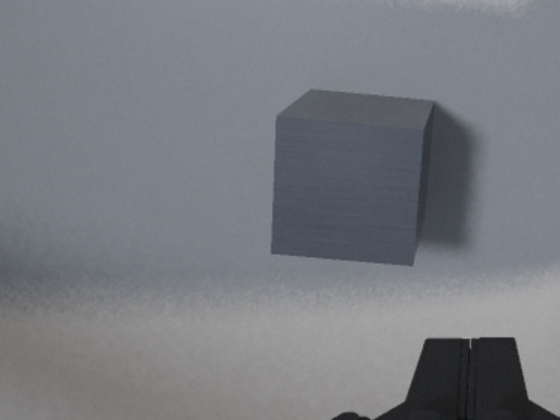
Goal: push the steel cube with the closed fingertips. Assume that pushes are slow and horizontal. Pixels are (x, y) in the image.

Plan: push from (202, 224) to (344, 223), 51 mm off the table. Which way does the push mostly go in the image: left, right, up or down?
right

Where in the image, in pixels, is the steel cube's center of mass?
(358, 171)

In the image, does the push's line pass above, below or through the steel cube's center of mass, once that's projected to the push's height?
Below it

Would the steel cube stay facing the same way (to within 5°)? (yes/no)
no
